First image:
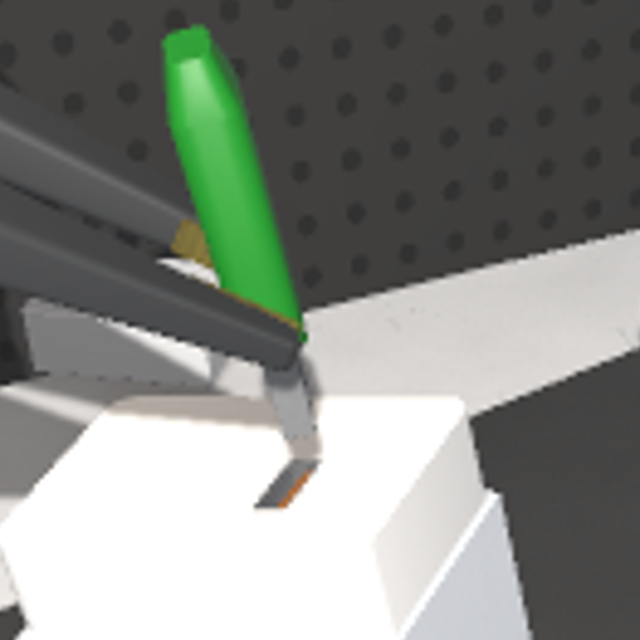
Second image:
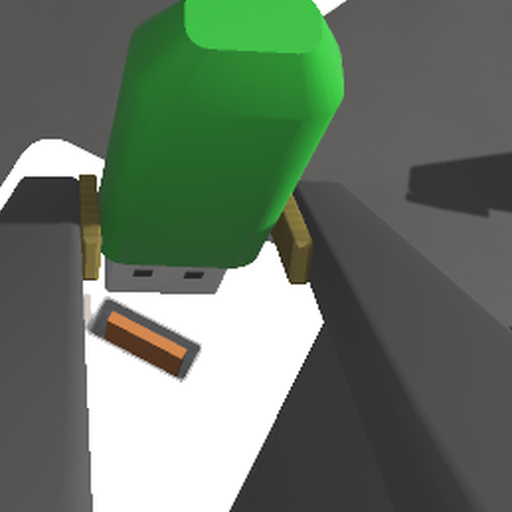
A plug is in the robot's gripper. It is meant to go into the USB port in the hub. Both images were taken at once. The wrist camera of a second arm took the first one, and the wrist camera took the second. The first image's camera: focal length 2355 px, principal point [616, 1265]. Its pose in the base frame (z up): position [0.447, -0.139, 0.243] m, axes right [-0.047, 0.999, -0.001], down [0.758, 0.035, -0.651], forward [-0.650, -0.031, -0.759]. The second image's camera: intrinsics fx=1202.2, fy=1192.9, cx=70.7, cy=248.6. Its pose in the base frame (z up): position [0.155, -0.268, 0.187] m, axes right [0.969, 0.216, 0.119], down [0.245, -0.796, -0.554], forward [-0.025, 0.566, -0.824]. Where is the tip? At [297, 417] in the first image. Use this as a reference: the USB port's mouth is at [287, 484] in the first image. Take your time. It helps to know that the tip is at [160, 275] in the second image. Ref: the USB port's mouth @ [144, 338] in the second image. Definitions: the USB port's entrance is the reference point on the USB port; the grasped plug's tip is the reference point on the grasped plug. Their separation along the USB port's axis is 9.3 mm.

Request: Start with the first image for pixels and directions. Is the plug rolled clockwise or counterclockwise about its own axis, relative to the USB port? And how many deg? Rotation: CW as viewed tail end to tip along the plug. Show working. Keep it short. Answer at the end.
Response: Across its tip, its midline runs from [281, 421] to [314, 412]
Matched to the USB port, that would run from [282, 416] to [312, 417]
So it's rolled about 28° counterclockwise
Answer: Counterclockwise, 28°
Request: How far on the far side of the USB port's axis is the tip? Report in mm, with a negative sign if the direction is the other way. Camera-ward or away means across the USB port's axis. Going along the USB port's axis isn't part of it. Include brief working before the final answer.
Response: The first image: tip at [297, 417], USB port at [287, 484]
The second image: tip at [160, 275], USB port at [144, 338]
Let g be the gap along the axis, d the offset away from the first image's camera, and s the offset to the right in the first image
s ≈ 3.7 mm
In the first image it looks 7.9 mm out along the axis: 0.9 g + 0.44 d = 7.9
In the second image it looks 0.0 mm across the axis (right is positive): -0.95 d - 0.3 s = 0.0
Solving: g = 9.3 mm, d = -1.2 mm
Answer: -1.2
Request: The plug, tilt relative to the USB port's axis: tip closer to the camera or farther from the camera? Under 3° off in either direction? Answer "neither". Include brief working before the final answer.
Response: If it were straight, the plug would be seen about 65° from end-on
It's seen about 63° from end-on
Its tail end leans 65 - 63 = 2° closer to the camera, so its tip points farther from the camera
Answer: neither
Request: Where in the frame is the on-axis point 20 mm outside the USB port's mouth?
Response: [247, 342]
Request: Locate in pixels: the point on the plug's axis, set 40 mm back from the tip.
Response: [206, 110]
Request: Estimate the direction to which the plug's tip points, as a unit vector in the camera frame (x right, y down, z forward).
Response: [0.17, 0.65, 0.74]
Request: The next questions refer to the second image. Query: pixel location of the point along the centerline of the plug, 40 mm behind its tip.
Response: [232, 76]
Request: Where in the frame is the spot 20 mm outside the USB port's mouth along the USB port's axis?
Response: [162, 266]
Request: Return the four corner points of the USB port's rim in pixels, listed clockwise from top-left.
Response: [106, 297], [201, 346], [182, 380], [86, 330]
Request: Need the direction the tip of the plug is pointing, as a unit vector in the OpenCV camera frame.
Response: [-0.07, 0.41, 0.91]
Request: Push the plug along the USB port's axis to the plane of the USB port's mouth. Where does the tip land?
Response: [151, 308]
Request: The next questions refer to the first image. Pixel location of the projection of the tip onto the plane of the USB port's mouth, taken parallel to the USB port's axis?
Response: [315, 481]
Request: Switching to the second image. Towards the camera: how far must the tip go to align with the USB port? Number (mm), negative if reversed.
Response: 3.9
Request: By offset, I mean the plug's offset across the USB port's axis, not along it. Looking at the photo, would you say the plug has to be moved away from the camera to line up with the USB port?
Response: No
